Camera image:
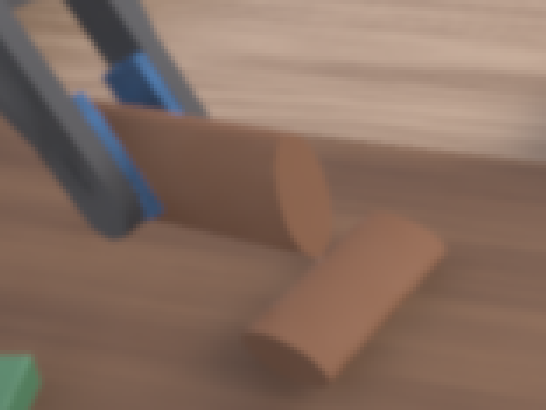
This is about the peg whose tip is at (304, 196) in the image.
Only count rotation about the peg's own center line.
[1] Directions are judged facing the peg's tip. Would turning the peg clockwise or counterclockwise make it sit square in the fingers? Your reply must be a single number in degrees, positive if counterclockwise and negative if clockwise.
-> -5
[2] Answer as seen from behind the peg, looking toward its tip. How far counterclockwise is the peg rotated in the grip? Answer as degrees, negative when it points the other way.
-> -5
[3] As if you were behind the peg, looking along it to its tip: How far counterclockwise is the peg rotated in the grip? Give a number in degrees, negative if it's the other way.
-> -5
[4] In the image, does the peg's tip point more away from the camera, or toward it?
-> Toward
